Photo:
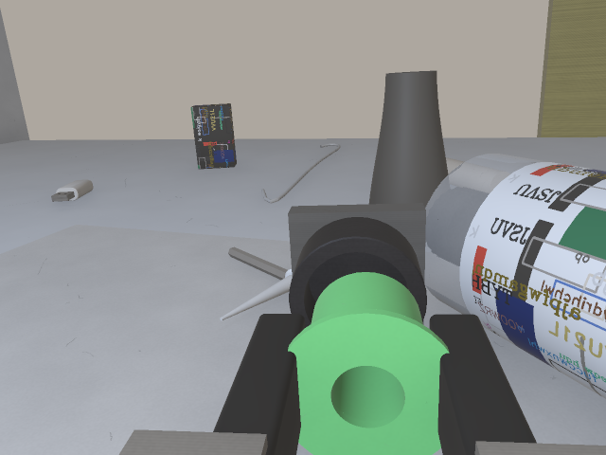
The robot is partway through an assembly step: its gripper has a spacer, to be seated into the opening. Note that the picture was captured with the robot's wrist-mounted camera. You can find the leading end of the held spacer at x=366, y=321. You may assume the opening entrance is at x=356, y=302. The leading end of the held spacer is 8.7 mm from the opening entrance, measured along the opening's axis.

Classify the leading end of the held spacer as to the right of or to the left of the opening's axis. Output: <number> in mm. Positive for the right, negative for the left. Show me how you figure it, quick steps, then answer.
Leading end at x=366, y=321, opening at x=356, y=302
Gap along the axis ≈ 8.7 mm
Pushed straight in, it lands at x=365, y=306
Its miss has a component of 9.1 px to the right
Scale that way ≈ 3.58 px/mm
Offset = 9.1 / 3.58 = 2.5 mm
Answer: 2.5

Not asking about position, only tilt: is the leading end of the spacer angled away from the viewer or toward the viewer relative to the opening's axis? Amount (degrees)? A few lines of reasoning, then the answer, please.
If it were straight, the spacer would be seen about 29° from end-on
It's seen about 29° from end-on
Its rear end leans 29 - 29 = 0°
Answer: 0 degrees

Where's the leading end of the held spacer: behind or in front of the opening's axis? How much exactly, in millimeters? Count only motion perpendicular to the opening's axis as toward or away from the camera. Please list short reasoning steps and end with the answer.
Leading end at x=366, y=321, opening at x=356, y=302
Gap along the axis ≈ 8.7 mm
Pushed straight in, it lands at x=365, y=306
Its miss has a component of 4.0 px away from the viewer
Scale that way ≈ 3.21 px/mm
Offset = 4.0 / 3.21 = 1.2 mm
Answer: Behind, 1.2 mm

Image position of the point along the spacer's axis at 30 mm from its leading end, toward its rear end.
x=367, y=392

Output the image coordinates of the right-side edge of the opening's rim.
x=411, y=303

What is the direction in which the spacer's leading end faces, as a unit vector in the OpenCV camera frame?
[0.11, -0.31, 0.94]

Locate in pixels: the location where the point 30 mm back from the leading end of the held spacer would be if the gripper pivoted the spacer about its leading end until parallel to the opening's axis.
x=367, y=392

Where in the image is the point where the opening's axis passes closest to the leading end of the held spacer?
x=356, y=317
